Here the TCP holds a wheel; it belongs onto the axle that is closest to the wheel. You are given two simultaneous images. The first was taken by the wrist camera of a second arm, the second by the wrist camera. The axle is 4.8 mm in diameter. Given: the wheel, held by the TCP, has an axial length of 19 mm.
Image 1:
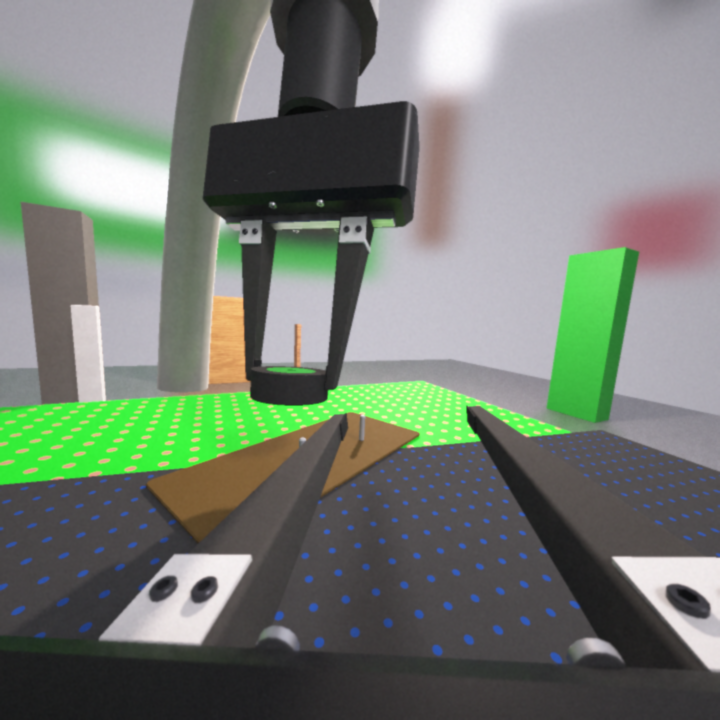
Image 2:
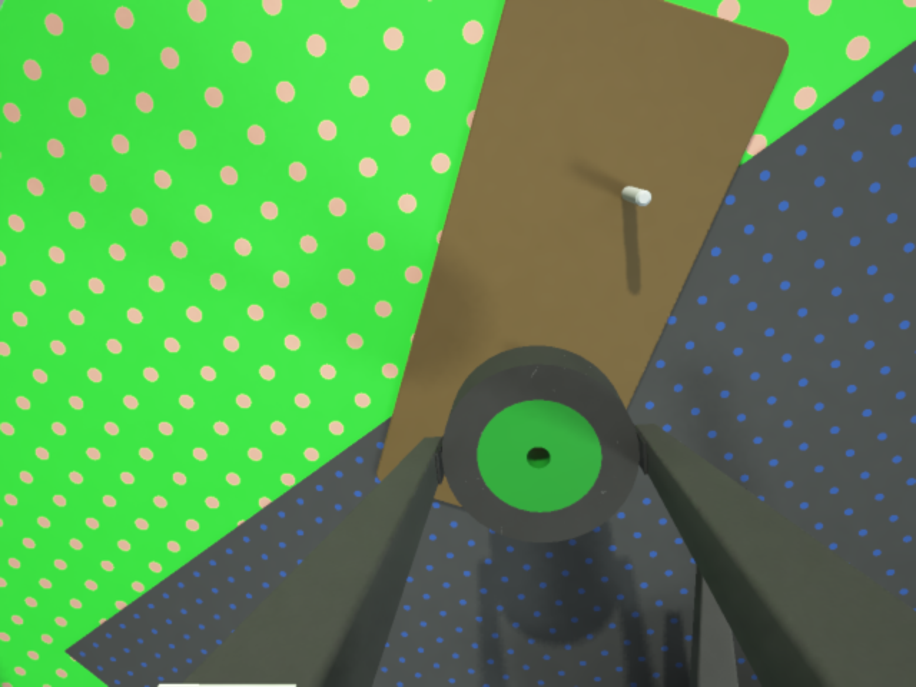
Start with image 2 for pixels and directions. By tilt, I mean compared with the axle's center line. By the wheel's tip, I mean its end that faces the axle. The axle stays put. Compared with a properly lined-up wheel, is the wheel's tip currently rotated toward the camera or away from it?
The tip is rotated 5° away from the camera.

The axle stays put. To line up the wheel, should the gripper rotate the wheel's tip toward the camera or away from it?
Rotate the tip 5° toward the camera.

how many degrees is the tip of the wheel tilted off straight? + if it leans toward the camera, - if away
-5°

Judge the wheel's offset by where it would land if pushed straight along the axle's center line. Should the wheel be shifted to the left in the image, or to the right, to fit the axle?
It should be shifted to the right.

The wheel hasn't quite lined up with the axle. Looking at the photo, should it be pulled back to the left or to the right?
It should be pulled back to the right.

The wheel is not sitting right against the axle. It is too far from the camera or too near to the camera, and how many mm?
Too near to the camera, by 3 mm.

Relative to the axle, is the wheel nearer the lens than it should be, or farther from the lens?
Nearer

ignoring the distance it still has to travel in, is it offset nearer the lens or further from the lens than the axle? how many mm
nearer the lens, 3 mm
